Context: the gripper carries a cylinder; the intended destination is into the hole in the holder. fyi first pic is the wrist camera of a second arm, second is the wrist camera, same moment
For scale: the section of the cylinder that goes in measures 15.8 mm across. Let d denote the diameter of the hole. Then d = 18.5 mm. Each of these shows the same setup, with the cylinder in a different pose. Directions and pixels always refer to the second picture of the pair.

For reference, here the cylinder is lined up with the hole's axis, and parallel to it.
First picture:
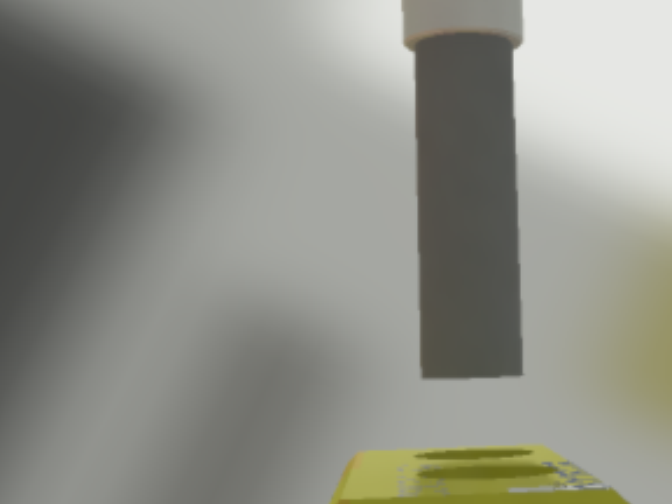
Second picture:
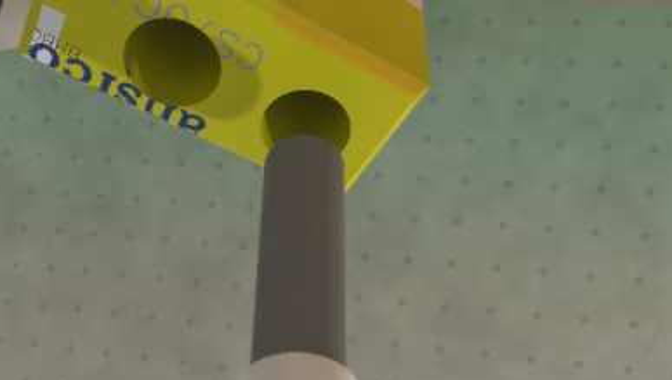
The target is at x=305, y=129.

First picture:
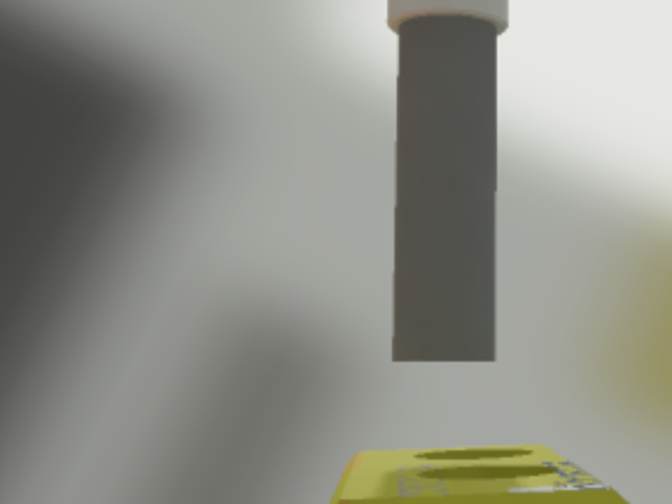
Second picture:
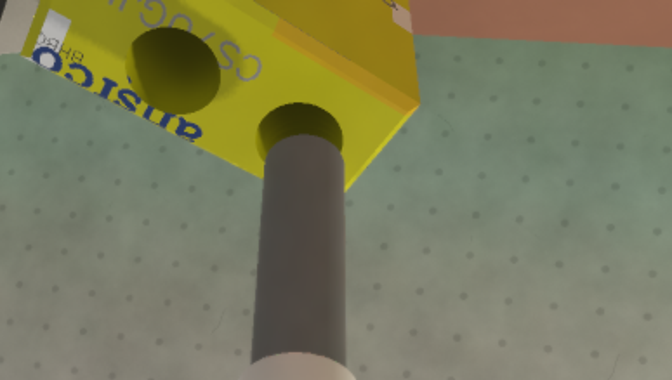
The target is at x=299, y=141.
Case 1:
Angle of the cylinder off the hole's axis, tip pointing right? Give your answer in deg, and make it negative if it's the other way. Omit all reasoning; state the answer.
1
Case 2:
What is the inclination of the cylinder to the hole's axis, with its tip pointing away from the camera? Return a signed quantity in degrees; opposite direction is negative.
-2
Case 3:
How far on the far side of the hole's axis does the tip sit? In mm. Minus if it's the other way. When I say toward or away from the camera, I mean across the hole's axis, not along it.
-4.4

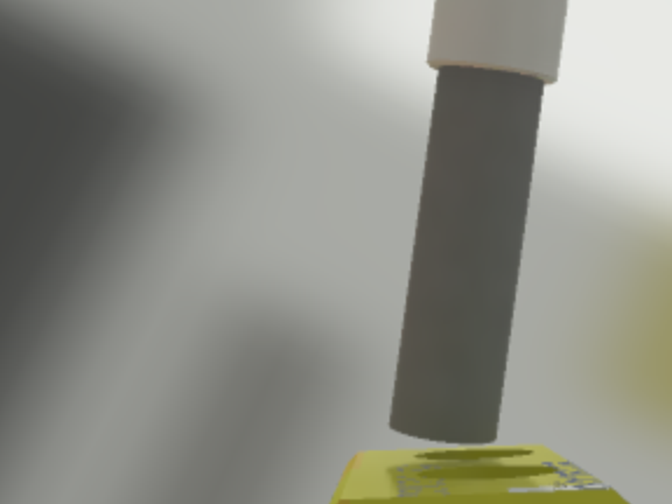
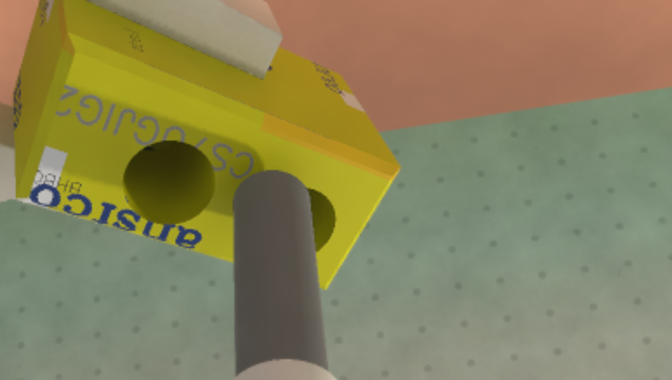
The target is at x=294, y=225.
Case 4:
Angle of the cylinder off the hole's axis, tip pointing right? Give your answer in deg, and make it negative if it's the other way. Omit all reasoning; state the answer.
12
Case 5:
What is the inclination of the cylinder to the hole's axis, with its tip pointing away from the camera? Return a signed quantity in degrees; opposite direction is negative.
-1
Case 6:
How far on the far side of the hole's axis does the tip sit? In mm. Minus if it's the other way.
-10.3

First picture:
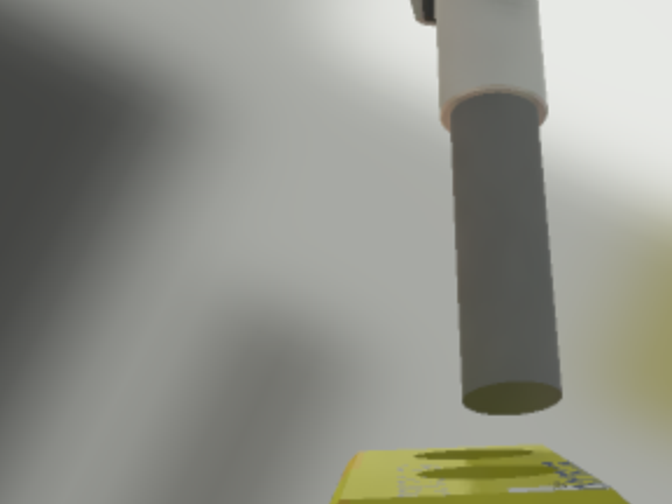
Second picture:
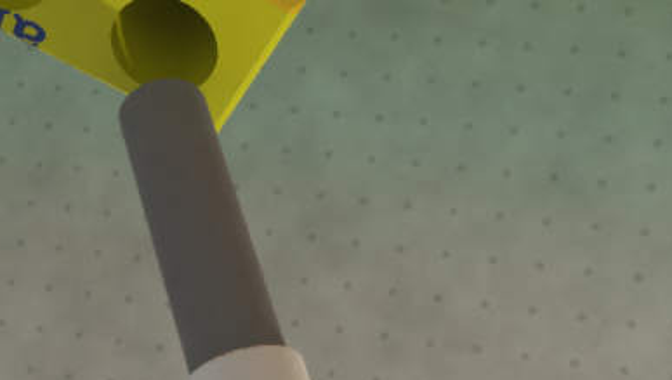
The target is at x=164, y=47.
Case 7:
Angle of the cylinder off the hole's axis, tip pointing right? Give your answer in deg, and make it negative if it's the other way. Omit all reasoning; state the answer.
-21
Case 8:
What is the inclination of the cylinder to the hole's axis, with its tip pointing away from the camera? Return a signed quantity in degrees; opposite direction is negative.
-6
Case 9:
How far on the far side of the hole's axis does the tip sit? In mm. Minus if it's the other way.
7.2

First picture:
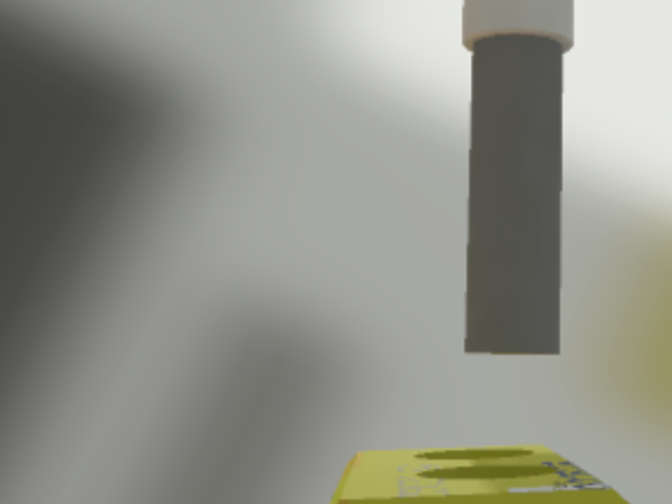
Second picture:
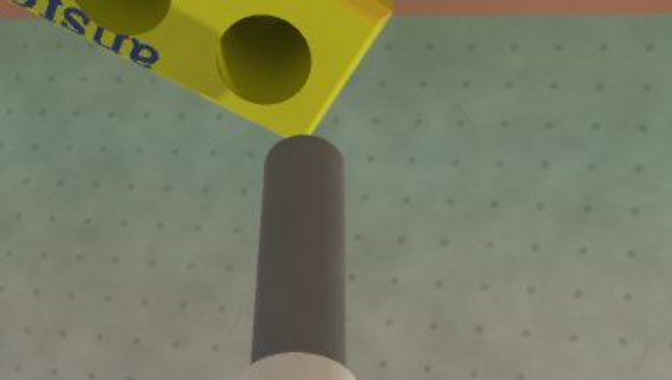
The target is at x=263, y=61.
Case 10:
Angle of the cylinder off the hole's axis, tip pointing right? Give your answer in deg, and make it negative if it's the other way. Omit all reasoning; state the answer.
0
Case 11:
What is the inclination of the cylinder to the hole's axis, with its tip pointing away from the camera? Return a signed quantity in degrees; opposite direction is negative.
-3
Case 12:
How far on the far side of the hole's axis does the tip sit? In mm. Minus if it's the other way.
12.7

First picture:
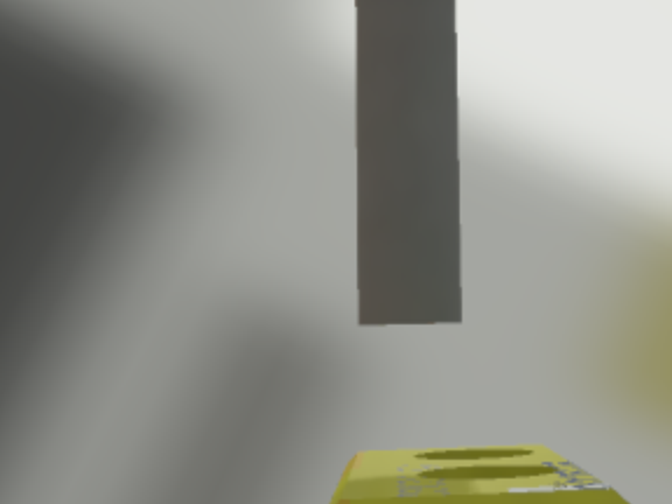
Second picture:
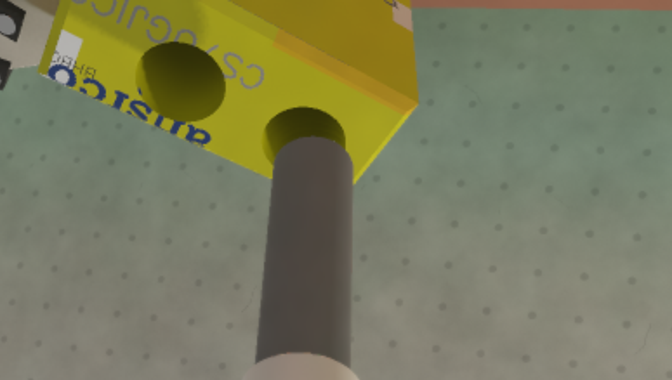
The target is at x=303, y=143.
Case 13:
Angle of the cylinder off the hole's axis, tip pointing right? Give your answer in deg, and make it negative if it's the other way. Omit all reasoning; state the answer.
1
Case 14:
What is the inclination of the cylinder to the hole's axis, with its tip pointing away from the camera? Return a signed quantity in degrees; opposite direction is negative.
0
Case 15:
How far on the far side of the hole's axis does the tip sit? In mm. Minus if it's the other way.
-9.5
